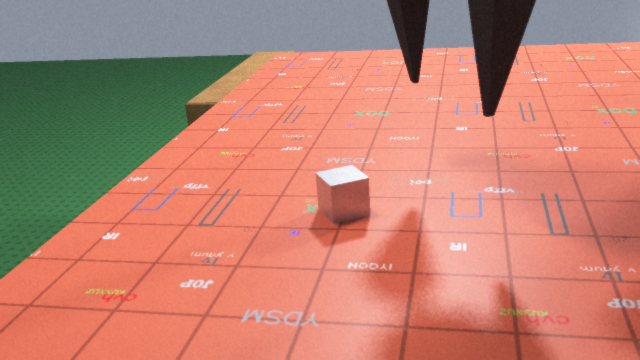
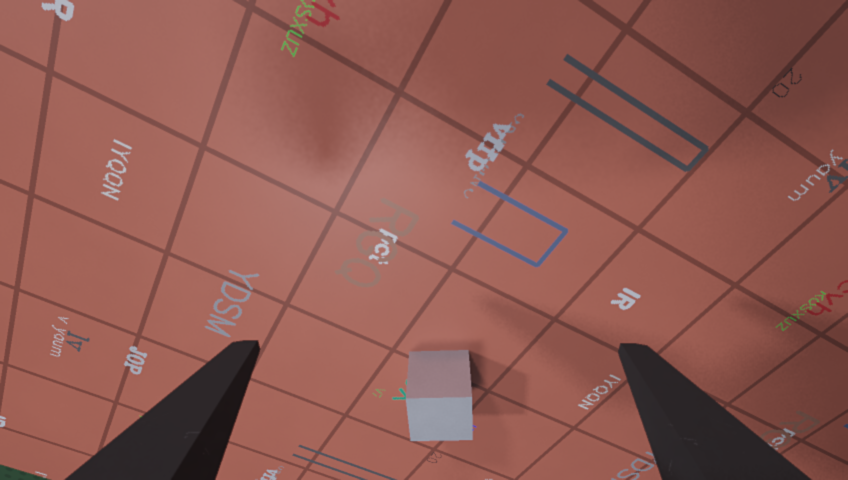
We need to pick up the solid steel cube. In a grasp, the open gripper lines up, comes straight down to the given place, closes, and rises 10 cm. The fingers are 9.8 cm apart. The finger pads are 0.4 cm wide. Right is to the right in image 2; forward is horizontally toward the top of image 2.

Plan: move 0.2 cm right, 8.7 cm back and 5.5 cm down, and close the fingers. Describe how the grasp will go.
It's held firmly, and lifts cleanly.

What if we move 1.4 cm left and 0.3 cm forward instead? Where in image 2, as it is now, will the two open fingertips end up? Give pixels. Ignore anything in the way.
(205, 335) and (567, 337)

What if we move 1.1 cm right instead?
(298, 345) and (659, 348)

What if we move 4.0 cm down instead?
(296, 263) and (580, 264)

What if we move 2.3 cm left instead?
(176, 343) and (532, 345)
